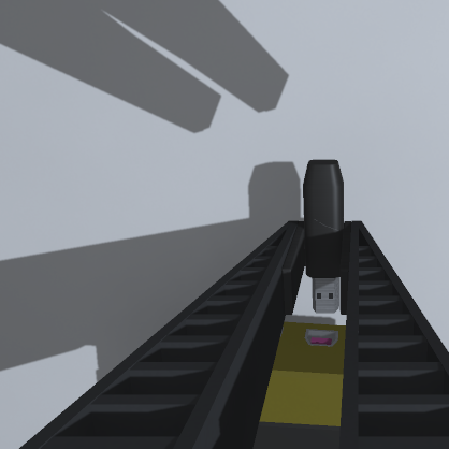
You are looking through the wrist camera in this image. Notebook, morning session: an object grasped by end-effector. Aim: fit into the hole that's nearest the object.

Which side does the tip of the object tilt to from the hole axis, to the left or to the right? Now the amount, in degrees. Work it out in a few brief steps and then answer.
Tip at [325, 308]
30 mm back along its center line: [324, 213]
If it were straight, that would be at [331, 214]
The difference has a component of 7.5 px to the left
At about 3.49 px/mm, that's 7.5 / 3.49 = 2.1 mm
Its tail end leans asin(2.1 / 30) = 4° that way, so its tip points to the right
So: Right, 4°
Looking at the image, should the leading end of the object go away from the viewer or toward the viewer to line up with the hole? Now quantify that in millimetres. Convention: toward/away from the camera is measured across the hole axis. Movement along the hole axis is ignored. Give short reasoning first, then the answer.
Tip at [325, 308], hole at [321, 337]
Gap along the axis ≈ 10.8 mm
Pushed straight in, it lands at [324, 339]
Its miss has a component of 1.6 px toward the viewer
Scale that way ≈ 1.65 px/mm
Offset = 1.6 / 1.65 = 1.0 mm
So: Away, 1.0 mm
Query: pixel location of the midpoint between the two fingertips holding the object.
[325, 239]
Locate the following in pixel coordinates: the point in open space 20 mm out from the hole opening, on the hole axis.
[324, 279]
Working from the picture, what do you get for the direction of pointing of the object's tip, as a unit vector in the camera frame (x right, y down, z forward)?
[0.00, 0.95, 0.30]
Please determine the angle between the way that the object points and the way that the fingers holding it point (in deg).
90°
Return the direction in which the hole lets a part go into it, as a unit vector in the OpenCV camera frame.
[-0.07, 0.94, 0.33]
